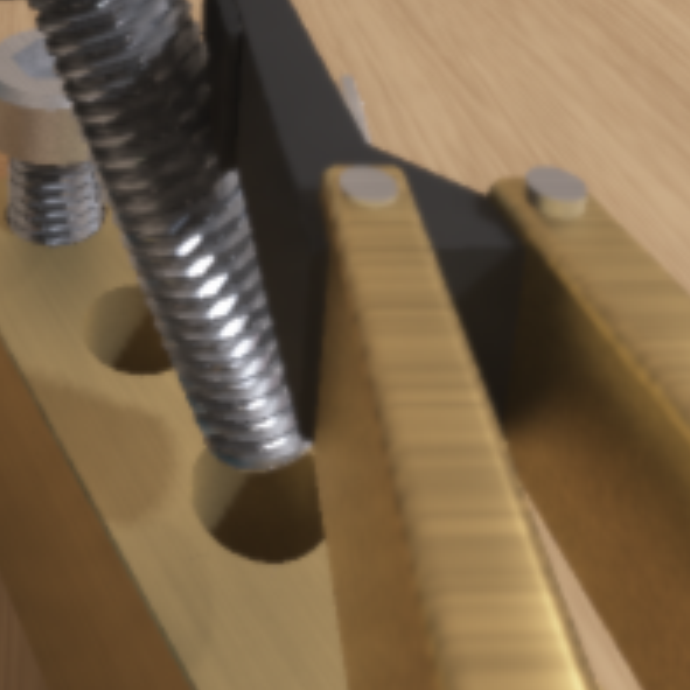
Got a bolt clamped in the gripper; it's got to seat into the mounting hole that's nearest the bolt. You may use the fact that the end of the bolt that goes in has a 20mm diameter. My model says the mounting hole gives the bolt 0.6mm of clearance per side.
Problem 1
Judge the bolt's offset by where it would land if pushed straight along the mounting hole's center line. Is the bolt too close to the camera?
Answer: Yes.
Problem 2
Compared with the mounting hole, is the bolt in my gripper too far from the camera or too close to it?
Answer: It's too close to the camera.
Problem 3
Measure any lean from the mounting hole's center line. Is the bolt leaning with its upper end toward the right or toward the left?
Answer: Its upper end is leaning toward the left.
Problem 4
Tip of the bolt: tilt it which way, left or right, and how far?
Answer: 21° to the left
